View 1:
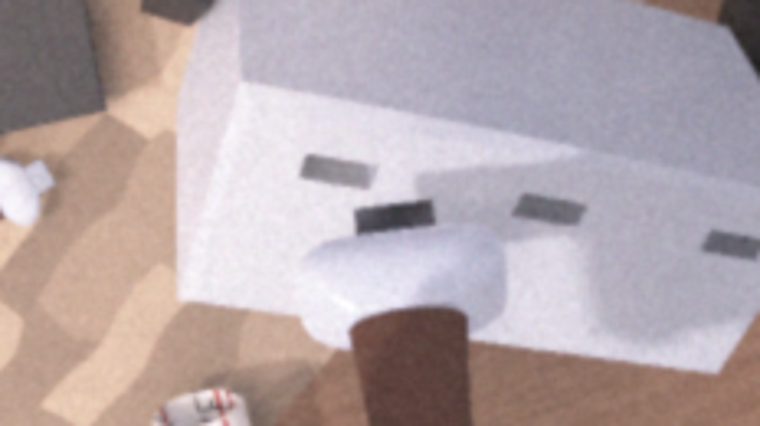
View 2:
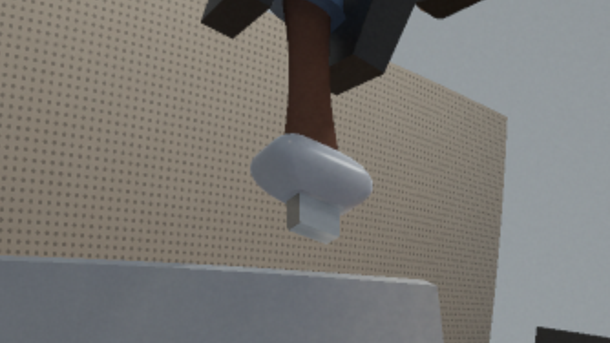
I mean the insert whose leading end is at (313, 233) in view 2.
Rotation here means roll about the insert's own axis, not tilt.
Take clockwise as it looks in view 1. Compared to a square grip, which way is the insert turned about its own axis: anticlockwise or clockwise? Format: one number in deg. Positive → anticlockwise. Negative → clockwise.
+5
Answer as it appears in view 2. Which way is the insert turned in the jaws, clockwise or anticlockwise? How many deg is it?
clockwise, 5°
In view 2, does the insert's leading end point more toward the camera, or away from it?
toward
